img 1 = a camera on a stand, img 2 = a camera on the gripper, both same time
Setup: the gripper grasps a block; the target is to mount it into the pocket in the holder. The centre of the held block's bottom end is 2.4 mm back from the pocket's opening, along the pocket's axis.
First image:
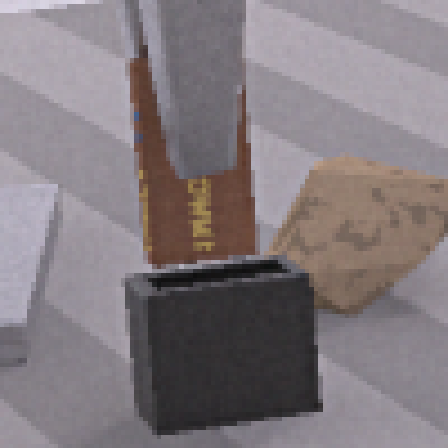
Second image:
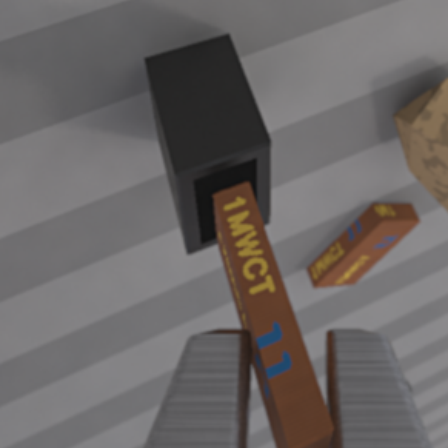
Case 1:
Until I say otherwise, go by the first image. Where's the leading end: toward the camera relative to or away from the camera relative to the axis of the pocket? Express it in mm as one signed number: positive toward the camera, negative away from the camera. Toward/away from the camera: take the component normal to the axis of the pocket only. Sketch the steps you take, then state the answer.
The first image: leading end at [202, 258], pocket at [216, 274]
The second image: leading end at [232, 213], pocket at [227, 203]
Let g be the gap along the axis, d the offset away from the first image's camera, and s the offset to the right in the first image
s ≈ -1.7 mm
In the first image it looks 2.2 mm out along the axis: 0.97 g + 0.24 d = 2.2
In the second image it looks 0.2 mm across the axis (right is positive): 0.95 d - 0.32 s = 0.2
Solving: g = 2.4 mm, d = -0.4 mm
Answer: 0.4
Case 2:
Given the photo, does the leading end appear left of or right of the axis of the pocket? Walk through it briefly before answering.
Leading end at [202, 258], pocket at [216, 274]
Gap along the axis ≈ 2.4 mm
Pushed straight in, it lands at [203, 276]
Its miss has a component of 13.1 px left
Scale that way ≈ 7.55 px/mm
Offset = 13.1 / 7.55 = 1.7 mm
Answer: left
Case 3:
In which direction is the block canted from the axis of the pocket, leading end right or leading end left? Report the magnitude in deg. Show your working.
Leading end at [202, 258]
10 mm back along its center line: [195, 184]
If it were straight, that would be at [195, 184]
The difference has a component of 0.0 px left
At about 7.61 px/mm, that's 0.0 / 7.61 = 0.0 mm
Its rear end leans asin(0.0 / 10) = 0° that way
Answer: 0°
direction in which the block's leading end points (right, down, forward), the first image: [0.07, 0.96, 0.29]
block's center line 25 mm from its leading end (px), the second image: [302, 436]
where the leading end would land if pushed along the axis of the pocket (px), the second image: [227, 196]
